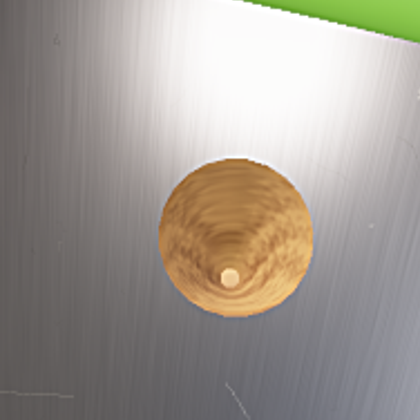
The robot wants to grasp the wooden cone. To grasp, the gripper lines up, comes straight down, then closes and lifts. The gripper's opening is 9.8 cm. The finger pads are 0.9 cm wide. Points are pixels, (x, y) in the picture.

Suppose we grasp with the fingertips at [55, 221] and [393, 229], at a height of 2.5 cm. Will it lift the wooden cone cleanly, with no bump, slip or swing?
No.
